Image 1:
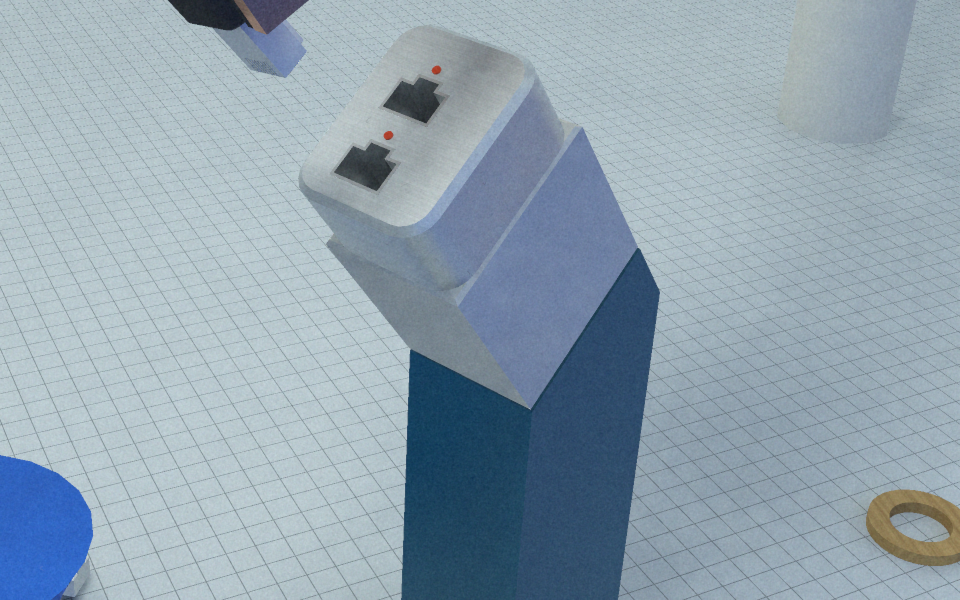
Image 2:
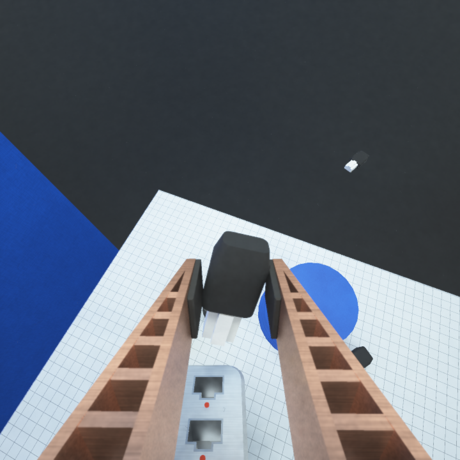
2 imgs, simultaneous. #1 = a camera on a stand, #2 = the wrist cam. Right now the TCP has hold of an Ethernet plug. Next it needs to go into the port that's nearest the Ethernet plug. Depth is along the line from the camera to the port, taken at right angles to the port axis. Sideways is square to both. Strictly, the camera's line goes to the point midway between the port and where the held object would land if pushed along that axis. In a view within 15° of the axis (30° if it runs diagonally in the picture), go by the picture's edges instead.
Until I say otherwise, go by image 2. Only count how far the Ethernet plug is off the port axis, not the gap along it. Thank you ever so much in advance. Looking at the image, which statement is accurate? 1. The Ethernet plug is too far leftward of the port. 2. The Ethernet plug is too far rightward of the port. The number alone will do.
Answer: 2

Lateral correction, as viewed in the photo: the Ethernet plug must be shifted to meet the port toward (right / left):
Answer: Left

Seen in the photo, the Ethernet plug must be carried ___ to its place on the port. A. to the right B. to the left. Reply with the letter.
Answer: B

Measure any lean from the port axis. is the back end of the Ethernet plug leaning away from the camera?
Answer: no

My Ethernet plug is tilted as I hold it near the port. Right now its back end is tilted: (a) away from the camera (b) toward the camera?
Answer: b

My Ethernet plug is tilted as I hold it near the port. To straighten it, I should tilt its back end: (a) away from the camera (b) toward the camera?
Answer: a

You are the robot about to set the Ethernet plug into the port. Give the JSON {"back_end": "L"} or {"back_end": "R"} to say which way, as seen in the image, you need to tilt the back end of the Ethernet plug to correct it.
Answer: {"back_end": "L"}

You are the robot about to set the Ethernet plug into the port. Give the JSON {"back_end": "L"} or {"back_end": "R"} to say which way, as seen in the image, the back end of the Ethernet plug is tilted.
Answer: {"back_end": "R"}

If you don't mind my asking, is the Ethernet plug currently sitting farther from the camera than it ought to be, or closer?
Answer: closer

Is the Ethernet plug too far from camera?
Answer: No
